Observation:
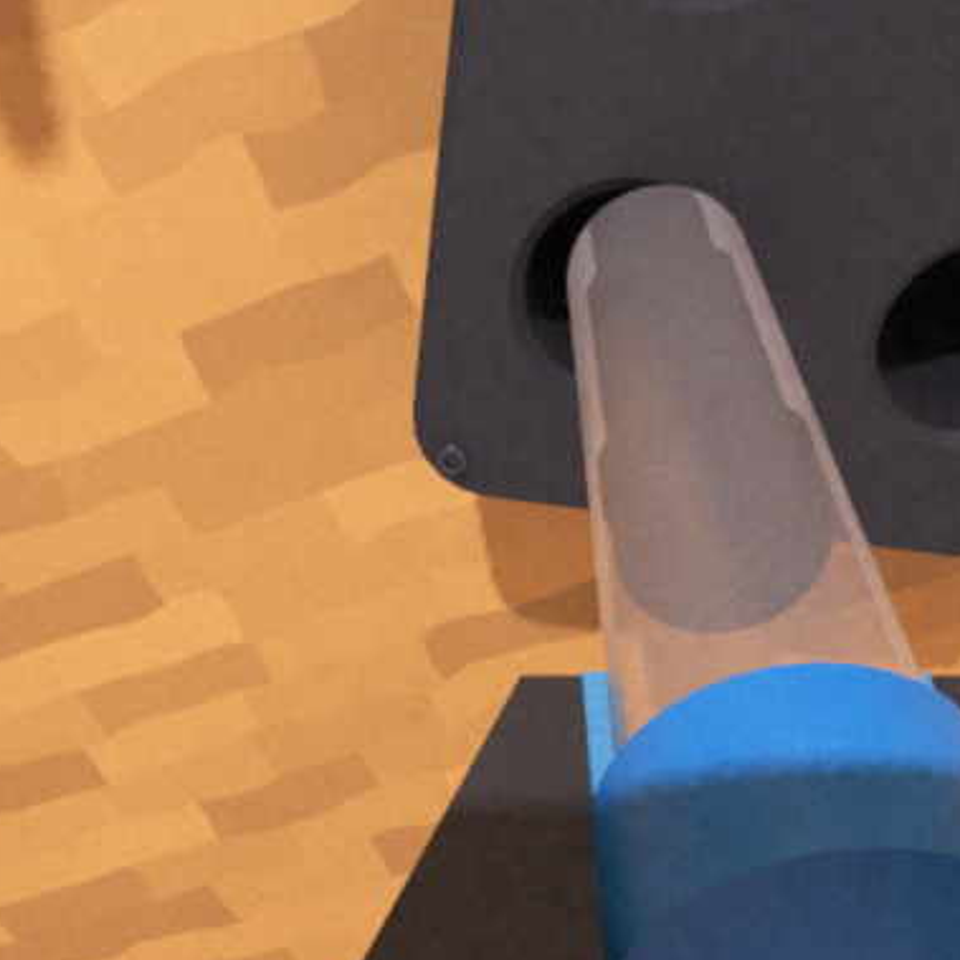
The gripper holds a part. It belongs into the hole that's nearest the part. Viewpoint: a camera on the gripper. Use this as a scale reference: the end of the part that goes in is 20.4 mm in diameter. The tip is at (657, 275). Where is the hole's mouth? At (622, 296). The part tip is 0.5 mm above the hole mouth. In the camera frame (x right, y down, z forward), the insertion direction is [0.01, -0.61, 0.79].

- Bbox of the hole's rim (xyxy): [523, 193, 722, 390]
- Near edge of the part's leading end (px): (641, 195)
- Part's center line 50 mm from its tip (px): (713, 504)
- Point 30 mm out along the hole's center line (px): (642, 407)
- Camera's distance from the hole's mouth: 15.6 cm
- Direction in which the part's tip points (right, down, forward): [0.00, -0.64, 0.77]
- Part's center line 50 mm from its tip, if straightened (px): (708, 483)
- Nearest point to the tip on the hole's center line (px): (622, 298)
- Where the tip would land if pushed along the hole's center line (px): (657, 274)
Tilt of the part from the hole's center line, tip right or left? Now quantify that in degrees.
0.0 degrees
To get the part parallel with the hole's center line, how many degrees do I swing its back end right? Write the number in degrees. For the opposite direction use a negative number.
0.0
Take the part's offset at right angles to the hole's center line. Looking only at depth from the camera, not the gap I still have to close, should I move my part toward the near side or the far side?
Toward the far side.
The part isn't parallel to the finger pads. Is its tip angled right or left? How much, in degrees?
Left, 0.6 degrees
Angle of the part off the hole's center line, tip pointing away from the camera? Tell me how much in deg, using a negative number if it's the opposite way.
-2.3
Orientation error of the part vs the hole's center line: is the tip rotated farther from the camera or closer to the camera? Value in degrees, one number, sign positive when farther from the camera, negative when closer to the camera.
-2.3
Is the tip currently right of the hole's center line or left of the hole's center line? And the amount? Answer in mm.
Right, 4 mm
